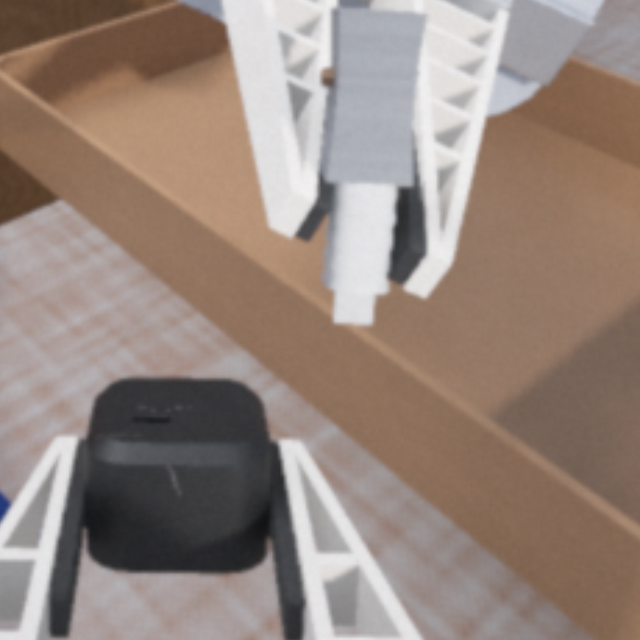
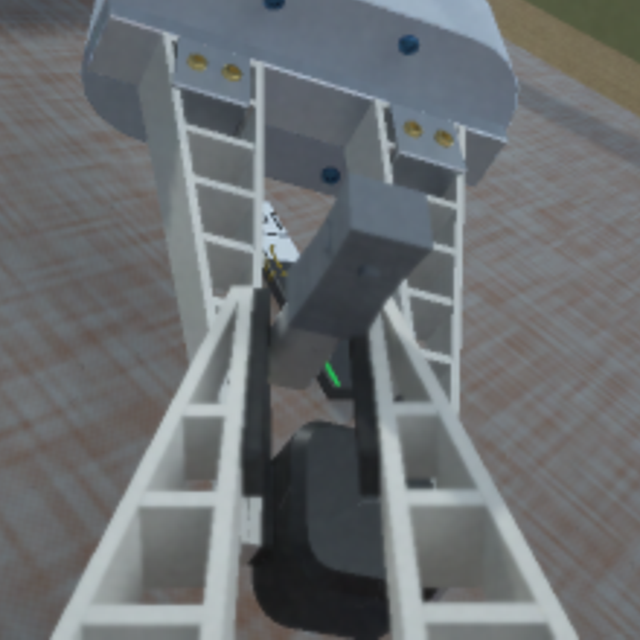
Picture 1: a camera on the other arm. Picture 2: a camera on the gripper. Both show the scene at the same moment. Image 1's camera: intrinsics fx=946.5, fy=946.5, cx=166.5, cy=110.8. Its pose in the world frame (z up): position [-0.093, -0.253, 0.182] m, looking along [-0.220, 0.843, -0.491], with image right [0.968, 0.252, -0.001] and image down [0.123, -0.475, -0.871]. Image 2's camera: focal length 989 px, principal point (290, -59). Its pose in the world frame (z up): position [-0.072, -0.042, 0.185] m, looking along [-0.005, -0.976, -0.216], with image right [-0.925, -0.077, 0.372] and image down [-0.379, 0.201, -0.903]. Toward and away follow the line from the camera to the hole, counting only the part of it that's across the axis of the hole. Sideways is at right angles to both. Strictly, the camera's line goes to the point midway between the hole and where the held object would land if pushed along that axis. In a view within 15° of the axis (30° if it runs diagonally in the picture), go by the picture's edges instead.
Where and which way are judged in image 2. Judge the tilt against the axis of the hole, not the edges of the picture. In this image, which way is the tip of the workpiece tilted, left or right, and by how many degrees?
Right, 2 degrees
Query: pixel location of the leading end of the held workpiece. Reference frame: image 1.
(351, 321)
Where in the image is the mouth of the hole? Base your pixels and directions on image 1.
(151, 418)
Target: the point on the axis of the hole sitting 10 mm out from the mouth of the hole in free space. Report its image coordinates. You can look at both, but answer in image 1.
(151, 344)
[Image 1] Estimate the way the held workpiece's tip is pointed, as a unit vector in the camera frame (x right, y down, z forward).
[-0.05, 0.99, 0.14]
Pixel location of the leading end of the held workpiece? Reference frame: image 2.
(274, 380)
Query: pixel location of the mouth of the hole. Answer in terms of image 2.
(390, 485)
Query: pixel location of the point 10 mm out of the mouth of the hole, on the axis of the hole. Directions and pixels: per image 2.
(422, 454)
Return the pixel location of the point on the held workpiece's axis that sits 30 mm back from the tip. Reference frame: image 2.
(361, 252)
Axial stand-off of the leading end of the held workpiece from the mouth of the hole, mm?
15 mm
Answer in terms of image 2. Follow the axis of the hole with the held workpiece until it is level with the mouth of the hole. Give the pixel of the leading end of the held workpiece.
(234, 430)
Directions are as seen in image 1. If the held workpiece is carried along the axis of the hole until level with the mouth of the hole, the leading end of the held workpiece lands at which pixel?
(347, 432)
